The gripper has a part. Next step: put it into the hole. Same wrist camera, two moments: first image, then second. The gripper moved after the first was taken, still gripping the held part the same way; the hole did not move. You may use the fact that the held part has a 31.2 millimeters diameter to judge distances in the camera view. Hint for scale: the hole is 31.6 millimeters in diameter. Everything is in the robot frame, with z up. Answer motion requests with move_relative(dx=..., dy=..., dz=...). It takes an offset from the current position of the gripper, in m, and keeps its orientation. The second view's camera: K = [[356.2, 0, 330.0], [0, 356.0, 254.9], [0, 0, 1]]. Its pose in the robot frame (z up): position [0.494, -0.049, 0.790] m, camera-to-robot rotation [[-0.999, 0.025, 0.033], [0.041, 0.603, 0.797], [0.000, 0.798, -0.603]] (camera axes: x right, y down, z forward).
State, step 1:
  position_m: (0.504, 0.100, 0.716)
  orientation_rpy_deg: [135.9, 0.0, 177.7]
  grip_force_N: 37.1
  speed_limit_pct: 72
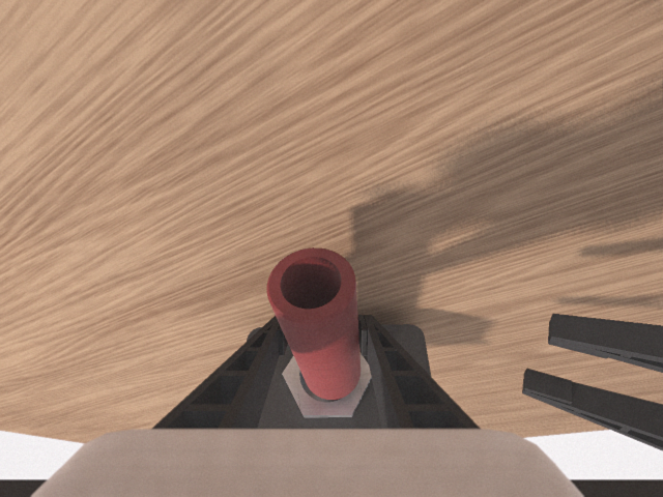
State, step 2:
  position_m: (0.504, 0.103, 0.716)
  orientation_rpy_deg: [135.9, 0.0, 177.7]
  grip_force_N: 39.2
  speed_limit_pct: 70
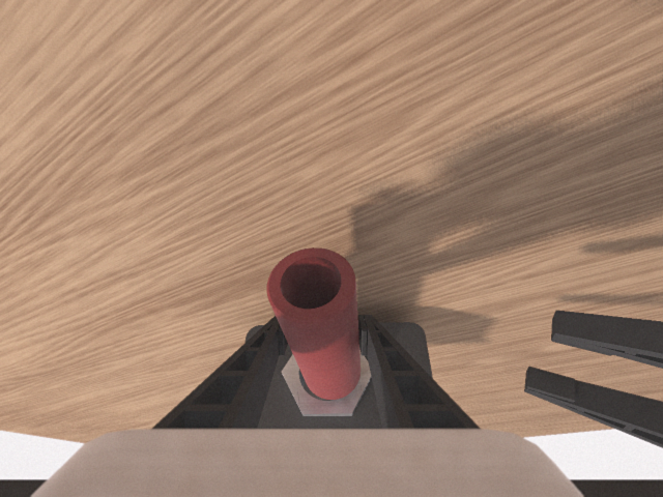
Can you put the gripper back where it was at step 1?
move_relative(dx=0.000, dy=-0.003, dz=0.000)
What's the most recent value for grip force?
39.2 N
